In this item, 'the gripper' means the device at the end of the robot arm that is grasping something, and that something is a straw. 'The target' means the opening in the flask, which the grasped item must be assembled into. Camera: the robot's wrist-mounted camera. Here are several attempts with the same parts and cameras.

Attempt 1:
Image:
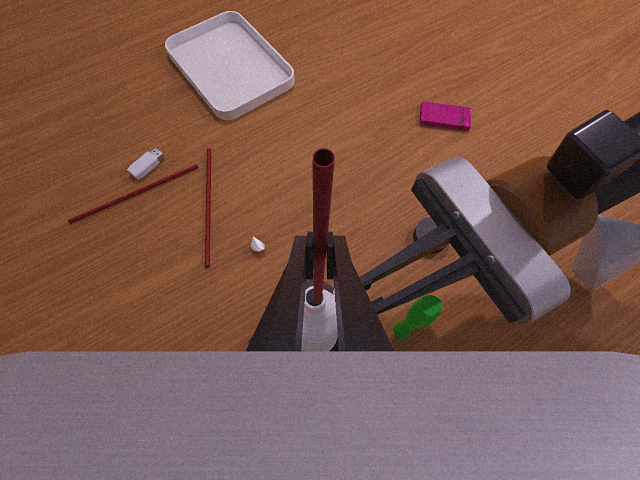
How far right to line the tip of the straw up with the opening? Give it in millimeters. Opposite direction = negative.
-1.9
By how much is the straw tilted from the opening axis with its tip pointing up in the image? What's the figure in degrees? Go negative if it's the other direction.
+2
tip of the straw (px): [317, 299]
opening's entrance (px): [314, 297]
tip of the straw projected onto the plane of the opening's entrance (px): [317, 299]

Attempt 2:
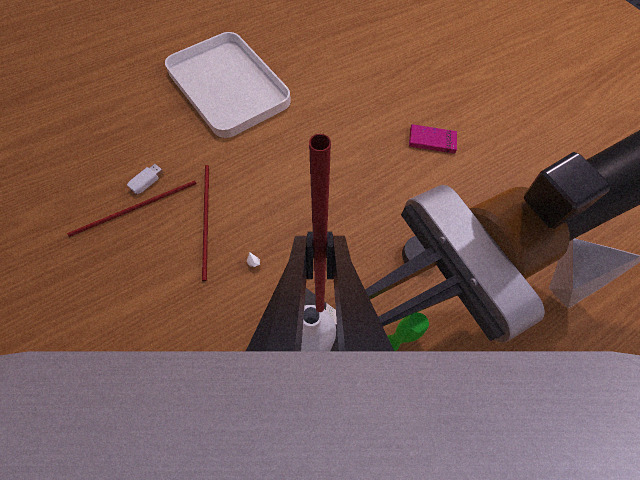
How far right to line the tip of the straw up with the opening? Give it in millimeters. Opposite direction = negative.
-4.9
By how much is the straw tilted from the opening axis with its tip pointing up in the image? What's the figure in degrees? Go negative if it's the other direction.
0
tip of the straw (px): [319, 308]
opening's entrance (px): [311, 315]
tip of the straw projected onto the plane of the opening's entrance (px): [318, 316]

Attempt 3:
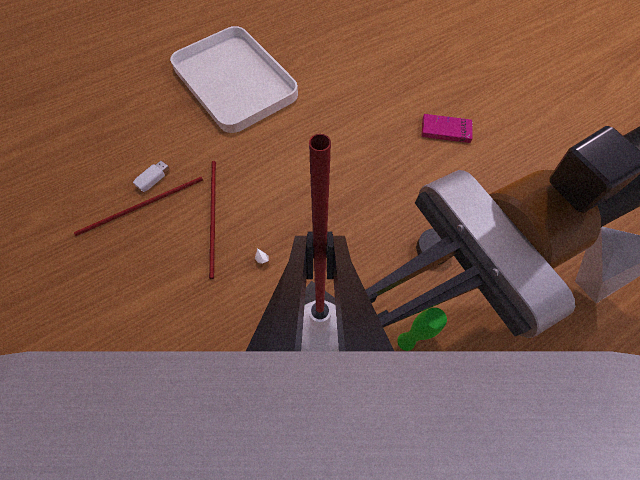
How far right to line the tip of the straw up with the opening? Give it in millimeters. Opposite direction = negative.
0.0
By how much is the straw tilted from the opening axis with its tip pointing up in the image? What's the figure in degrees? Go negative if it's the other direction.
0
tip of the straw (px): [319, 308]
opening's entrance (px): [319, 310]
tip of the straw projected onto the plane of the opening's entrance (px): [319, 310]
